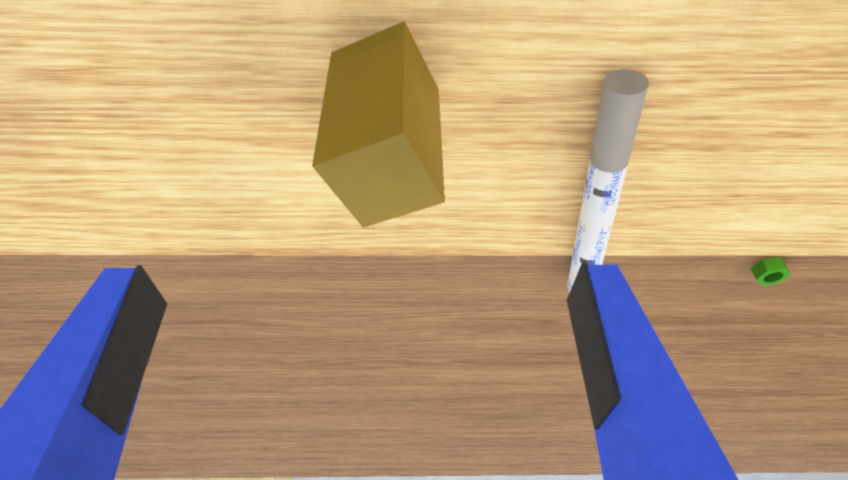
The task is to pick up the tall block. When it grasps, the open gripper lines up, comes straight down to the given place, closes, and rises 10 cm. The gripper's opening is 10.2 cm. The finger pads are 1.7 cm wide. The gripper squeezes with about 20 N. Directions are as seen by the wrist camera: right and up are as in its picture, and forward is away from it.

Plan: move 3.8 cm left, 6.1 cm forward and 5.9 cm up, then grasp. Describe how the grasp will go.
A finger hits the tall block on the way in.
